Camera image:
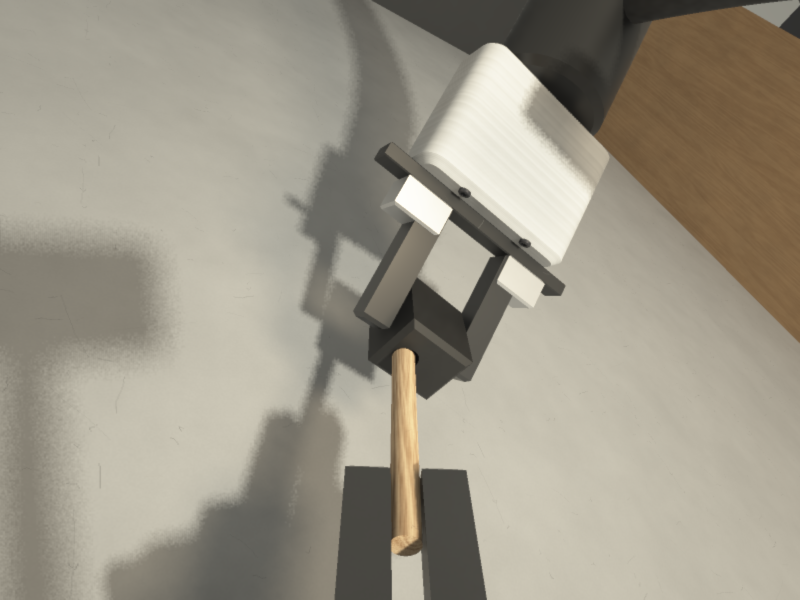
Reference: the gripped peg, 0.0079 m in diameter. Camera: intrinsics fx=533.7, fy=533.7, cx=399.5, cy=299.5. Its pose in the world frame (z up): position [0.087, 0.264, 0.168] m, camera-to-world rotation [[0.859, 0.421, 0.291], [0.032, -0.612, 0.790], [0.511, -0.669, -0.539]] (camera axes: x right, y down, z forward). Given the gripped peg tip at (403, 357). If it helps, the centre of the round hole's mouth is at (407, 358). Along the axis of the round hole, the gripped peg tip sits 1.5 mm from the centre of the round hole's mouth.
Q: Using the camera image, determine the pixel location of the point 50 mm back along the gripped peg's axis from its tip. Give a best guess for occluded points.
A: (404, 468)
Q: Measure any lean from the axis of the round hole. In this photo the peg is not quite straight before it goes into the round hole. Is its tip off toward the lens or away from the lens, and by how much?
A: Away from the lens, 2°
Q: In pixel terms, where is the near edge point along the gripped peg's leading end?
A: (402, 348)
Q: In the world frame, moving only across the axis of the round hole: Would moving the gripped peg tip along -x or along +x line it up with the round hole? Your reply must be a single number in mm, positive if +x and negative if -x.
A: 2.1
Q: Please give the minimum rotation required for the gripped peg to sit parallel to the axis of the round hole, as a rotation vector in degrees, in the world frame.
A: [1, 0, 2]
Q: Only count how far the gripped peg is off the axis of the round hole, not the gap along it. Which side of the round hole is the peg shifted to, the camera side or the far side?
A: The camera side, 1.8 mm.
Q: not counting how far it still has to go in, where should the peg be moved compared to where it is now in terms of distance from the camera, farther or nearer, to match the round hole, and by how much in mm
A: farther, 1.8 mm
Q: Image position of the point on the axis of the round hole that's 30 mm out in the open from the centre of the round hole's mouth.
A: (410, 420)
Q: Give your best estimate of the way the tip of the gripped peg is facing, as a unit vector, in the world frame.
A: [0.04, 0.99, -0.13]
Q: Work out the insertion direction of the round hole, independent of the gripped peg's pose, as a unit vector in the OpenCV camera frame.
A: [-0.02, -0.54, 0.84]
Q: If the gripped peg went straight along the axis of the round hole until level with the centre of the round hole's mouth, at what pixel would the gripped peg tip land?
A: (403, 355)
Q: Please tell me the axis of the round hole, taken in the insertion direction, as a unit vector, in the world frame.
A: [0.00, 0.99, -0.11]
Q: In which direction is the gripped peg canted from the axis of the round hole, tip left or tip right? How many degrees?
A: right, 1°
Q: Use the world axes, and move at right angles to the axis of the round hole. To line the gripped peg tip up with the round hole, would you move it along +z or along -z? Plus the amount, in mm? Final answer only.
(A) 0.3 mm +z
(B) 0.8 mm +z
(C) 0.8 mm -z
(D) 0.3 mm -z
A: C
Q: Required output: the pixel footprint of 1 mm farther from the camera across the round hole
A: 2.2
